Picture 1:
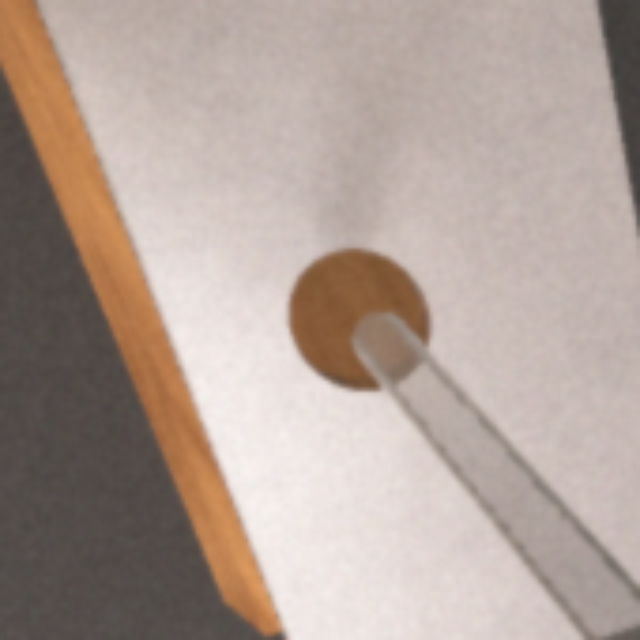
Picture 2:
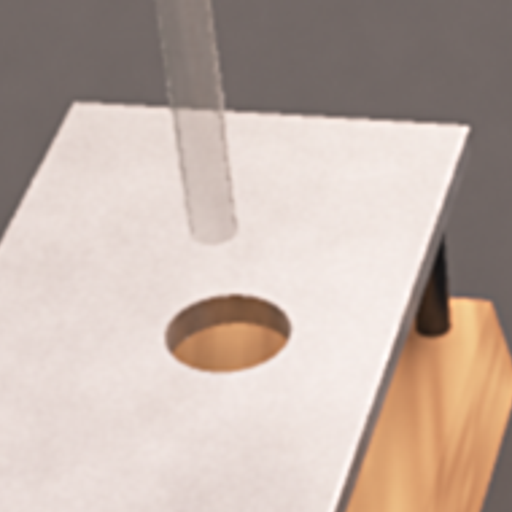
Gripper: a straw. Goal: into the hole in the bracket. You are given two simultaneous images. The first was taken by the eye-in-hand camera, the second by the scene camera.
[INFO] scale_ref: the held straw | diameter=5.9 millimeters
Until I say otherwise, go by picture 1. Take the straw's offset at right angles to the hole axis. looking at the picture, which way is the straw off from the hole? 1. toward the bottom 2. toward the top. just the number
2

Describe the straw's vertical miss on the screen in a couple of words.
Too far up

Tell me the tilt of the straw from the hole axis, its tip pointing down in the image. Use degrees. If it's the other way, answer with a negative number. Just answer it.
0

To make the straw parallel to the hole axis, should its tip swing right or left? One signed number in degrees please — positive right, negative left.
0

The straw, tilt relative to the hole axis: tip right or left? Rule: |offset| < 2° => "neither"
neither

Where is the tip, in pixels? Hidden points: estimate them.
[382, 341]

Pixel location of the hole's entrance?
[361, 322]

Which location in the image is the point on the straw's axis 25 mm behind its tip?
[453, 425]

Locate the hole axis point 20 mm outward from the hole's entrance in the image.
[410, 380]

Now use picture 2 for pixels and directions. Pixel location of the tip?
[213, 230]

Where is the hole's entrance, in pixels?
[227, 332]

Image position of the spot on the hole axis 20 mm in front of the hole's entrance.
[209, 201]

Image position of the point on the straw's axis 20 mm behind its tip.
[194, 90]

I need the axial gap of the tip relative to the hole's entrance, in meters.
0.0188

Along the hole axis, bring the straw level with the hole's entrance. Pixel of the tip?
[230, 354]

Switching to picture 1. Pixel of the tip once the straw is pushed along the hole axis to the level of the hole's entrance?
[337, 288]

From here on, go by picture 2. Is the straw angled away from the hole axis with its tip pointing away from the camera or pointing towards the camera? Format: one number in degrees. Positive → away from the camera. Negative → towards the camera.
0
